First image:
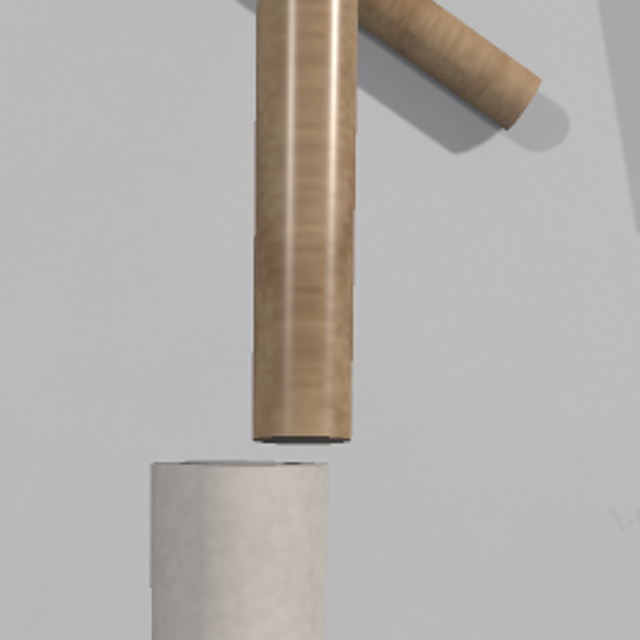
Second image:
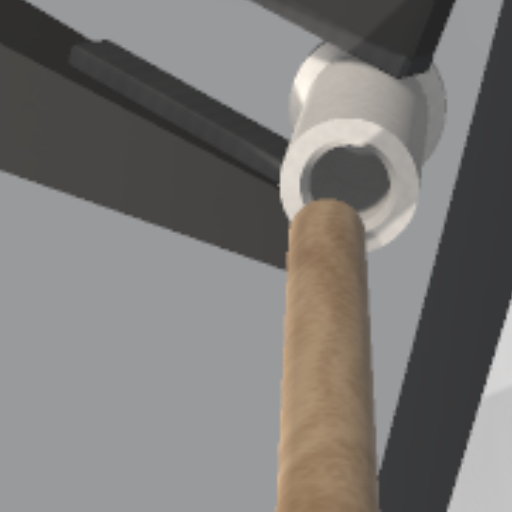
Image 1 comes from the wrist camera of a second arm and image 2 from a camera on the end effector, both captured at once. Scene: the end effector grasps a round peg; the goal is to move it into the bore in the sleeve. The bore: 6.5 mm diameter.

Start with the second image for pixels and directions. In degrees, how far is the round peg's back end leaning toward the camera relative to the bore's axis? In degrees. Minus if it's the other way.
-1

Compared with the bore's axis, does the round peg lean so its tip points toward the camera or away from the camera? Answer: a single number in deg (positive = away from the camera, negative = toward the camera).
-1

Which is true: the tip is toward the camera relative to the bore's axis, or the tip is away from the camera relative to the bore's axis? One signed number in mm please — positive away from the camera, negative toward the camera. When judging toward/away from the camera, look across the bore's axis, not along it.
3.8

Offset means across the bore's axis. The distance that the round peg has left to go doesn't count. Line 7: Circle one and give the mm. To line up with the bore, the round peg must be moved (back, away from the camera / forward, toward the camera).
Forward, toward the camera, 3.8 mm

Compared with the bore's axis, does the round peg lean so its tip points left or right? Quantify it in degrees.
left, 6 deg

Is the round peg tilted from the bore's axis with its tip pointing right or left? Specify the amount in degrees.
left, 6 deg
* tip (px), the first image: [301, 440]
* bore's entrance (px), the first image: [239, 463]
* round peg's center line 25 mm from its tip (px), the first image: [307, 28]
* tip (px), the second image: [327, 235]
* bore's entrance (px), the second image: [348, 187]
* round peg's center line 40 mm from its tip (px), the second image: [328, 490]
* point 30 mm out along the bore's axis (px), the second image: [312, 338]
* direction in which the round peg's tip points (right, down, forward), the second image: [0.00, -0.55, 0.84]
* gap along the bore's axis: 1.5 mm
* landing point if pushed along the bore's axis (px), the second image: [328, 229]
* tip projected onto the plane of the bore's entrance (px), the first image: [301, 464]
